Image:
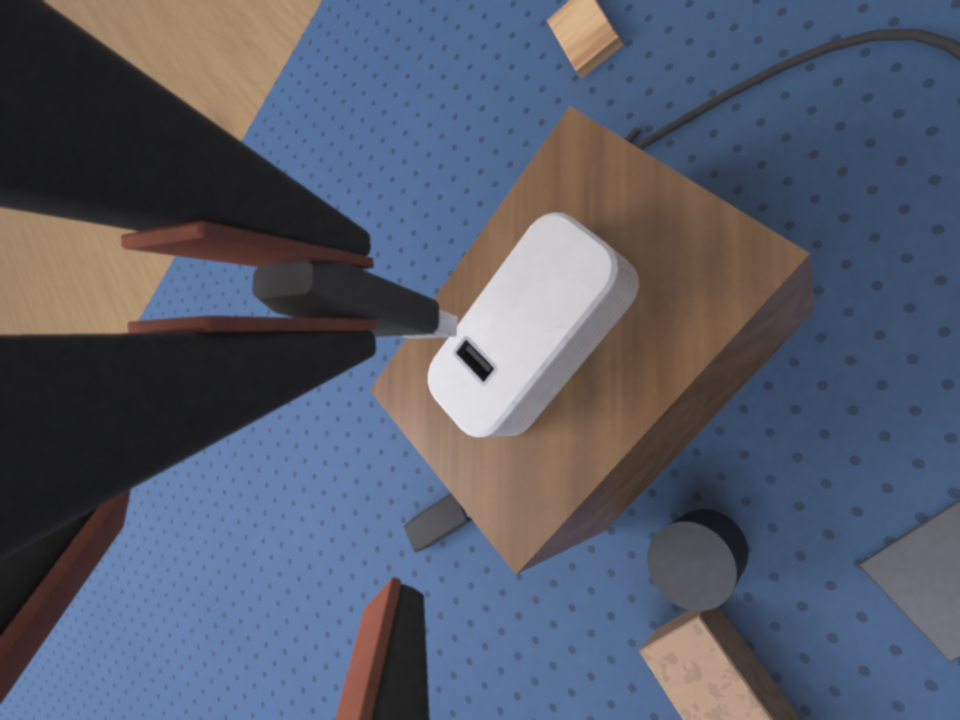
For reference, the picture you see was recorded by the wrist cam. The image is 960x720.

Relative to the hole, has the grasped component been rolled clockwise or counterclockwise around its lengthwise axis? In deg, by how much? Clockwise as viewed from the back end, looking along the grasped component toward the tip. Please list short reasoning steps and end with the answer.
Across its tip, its midline runs from [432, 337] to [433, 317]
Matched to the hole, that would run from [427, 335] to [439, 319]
So it's rolled about 42° counterclockwise
Final answer: 42 deg counterclockwise
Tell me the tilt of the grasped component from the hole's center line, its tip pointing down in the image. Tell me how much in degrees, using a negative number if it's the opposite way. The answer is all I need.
+2
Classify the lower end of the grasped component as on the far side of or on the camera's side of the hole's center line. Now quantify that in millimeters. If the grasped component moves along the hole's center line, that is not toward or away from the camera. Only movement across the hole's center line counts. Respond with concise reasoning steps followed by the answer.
Tip at [433, 327], hole at [474, 360]
Gap along the axis ≈ 28.0 mm
Pushed straight in, it lands at [497, 343]
Its miss has a component of 18.5 px towards the camera
Scale that way ≈ 3.2 px/mm
Offset = 18.5 / 3.2 = 5.8 mm
Final answer: 5.8 mm to the camera's side
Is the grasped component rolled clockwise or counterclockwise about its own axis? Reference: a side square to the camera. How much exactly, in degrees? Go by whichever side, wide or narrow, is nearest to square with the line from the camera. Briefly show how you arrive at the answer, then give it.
Across its tip, its midline runs from [432, 337] to [433, 317]
Square to the camera, that would run from [430, 337] to [436, 318]
So it's rolled about 18° counterclockwise
Final answer: 18 deg counterclockwise
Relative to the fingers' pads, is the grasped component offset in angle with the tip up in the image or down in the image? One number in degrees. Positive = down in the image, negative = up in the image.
+9
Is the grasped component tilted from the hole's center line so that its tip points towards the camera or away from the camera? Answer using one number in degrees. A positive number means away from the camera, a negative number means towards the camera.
+8
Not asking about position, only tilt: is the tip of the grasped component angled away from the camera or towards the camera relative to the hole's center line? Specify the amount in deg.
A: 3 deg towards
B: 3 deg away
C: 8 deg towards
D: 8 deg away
D
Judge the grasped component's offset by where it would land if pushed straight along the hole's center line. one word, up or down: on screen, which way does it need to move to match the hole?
down
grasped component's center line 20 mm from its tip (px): [381, 311]
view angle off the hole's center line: 33 deg
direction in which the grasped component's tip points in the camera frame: [0.41, 0.10, 0.91]
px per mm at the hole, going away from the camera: 3.1
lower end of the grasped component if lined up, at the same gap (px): [408, 348]
